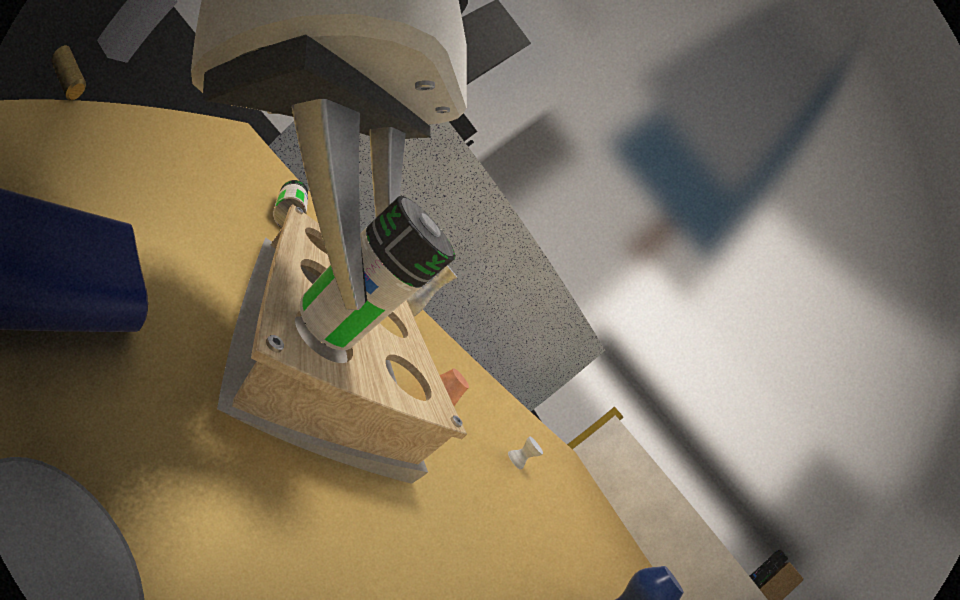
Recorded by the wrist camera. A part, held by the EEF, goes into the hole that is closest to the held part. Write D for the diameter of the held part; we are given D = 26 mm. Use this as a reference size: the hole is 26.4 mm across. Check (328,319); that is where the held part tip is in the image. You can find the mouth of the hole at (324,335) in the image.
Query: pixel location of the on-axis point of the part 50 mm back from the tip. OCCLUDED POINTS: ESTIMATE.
(428,226)
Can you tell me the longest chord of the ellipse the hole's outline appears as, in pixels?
71 px
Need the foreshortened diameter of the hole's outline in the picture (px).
35 px
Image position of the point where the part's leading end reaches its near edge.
(313,337)
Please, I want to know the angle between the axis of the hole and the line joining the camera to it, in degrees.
60°
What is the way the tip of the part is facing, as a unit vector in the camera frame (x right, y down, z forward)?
[-0.77, 0.59, 0.25]
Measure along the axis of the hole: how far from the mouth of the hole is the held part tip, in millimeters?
6 mm
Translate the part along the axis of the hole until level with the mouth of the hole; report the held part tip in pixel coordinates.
(320,330)
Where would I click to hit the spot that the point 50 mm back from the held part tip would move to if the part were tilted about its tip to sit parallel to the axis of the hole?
(421,214)
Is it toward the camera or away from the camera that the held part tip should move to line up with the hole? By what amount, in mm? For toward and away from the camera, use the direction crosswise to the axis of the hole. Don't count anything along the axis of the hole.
0 mm
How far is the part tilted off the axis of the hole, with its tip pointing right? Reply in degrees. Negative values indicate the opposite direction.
-5
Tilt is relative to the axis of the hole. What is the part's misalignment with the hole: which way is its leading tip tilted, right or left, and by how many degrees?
Left, 5 degrees
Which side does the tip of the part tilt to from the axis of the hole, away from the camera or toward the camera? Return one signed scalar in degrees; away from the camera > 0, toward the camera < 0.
+9
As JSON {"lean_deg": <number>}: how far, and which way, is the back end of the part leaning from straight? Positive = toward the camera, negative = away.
{"lean_deg": 9}
